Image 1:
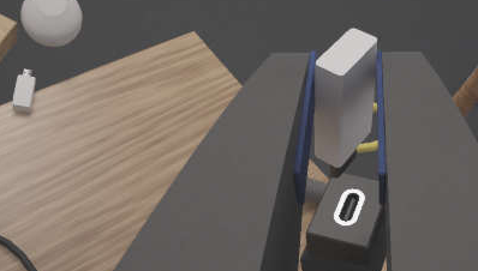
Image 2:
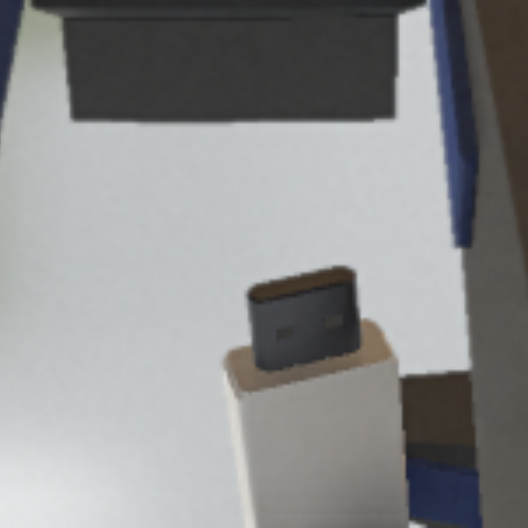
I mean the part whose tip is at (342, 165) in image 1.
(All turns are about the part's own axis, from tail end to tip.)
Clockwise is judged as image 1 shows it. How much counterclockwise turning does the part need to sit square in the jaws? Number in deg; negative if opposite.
31

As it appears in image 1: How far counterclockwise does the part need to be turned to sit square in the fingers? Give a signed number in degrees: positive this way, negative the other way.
31

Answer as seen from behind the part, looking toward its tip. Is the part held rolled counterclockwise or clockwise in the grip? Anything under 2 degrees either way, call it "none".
Clockwise

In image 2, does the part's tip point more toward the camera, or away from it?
Toward

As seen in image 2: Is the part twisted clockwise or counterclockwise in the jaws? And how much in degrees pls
Counterclockwise, 31 degrees
